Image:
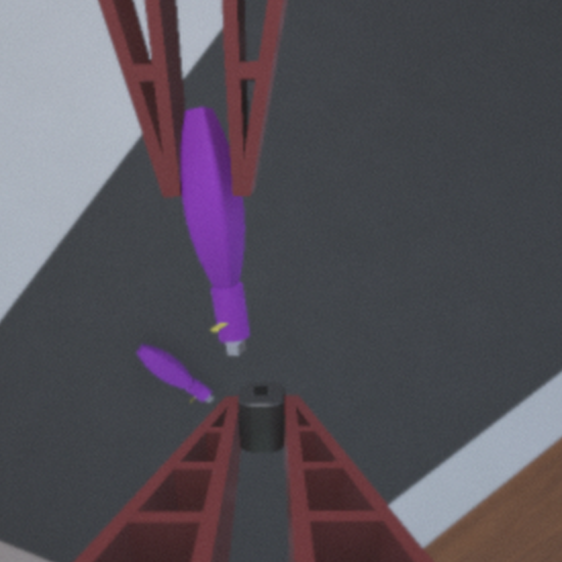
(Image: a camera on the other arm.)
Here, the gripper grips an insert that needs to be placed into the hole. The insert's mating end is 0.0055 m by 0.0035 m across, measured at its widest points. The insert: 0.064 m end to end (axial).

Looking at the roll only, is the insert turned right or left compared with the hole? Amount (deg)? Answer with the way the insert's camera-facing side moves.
Hard to tell from this view: somewhere between 27° left and 24° right. I'd look again from closer, or from another side.
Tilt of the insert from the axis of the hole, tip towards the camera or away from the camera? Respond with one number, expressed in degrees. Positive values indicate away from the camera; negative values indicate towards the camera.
-4
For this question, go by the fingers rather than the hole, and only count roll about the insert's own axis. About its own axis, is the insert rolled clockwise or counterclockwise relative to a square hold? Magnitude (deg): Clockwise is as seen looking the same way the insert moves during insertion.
Hard to tell from this view: probably between 39° clockwise and 12° counterclockwise. A closer look or another angle would help.
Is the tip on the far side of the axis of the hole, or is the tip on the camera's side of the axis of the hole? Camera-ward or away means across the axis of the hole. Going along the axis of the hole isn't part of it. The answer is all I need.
Far side
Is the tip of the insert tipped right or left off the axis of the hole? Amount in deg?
Right, 6°
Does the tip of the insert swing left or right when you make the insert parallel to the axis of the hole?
Left
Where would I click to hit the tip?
[237, 352]
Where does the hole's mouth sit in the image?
[260, 390]
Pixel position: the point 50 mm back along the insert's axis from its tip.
[208, 170]
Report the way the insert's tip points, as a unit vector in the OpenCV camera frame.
[0.12, 0.91, 0.39]
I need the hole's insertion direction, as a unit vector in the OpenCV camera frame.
[0.01, 0.89, 0.45]
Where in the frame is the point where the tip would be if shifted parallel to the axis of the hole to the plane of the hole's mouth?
[238, 383]
